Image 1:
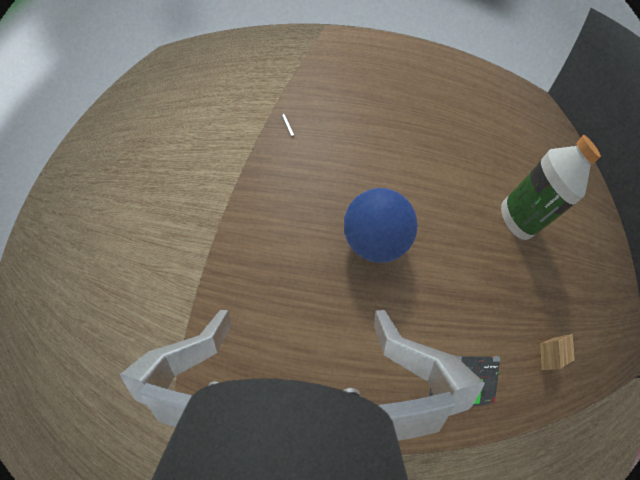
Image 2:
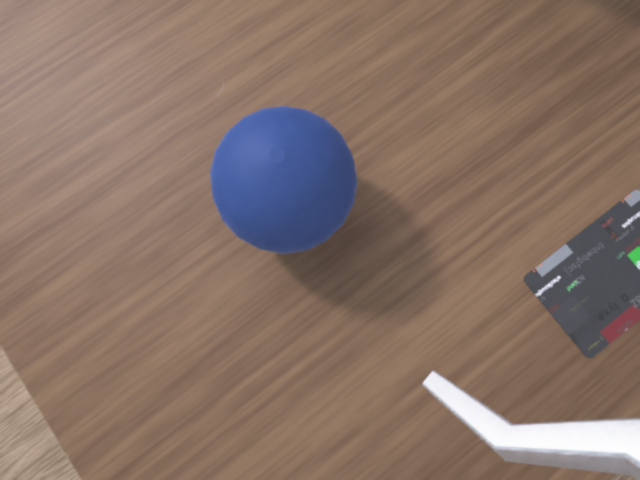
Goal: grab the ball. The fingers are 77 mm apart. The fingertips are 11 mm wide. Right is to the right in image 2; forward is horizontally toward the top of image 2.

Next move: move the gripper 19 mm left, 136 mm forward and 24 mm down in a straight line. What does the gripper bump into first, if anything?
Nothing
